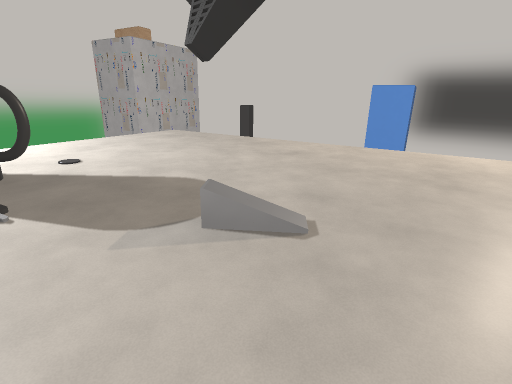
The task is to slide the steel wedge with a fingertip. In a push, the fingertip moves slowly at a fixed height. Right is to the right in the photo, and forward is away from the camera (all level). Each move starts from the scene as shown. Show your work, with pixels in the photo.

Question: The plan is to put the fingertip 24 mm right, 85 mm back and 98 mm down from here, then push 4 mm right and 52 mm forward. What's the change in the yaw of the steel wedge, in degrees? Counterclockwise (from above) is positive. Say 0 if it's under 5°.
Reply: Center of mass: (242, 210)
Path: (219, 241) to (235, 205)
Looking along the push, its line passes 5 mm left of the center of mass.
Pushing on the left turns it clockwise.
Answer: -27

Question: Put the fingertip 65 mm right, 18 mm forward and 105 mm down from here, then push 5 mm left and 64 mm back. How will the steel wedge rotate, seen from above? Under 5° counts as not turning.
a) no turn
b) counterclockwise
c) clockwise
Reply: Center of mass: (242, 210)
Path: (283, 192) to (284, 224)
Looking along the push, its line passes 29 mm left of the center of mass.
Pushing on the left turns it clockwise.
Answer: c

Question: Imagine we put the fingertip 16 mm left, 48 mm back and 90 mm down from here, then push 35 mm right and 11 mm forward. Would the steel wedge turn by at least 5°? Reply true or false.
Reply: Center of mass: (242, 210)
Path: (163, 199) to (221, 195)
Looking along the push, its line passes 1 mm left of the center of mass.
That leaves almost no lever to turn it.
Answer: false

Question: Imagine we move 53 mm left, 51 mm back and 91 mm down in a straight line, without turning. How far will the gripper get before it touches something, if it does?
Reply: Path of the gripper's tip: (197, 53) to (100, 203)
Height above the table: 111 mm to 20 mm
Nothing is in the way.
Answer: All the way
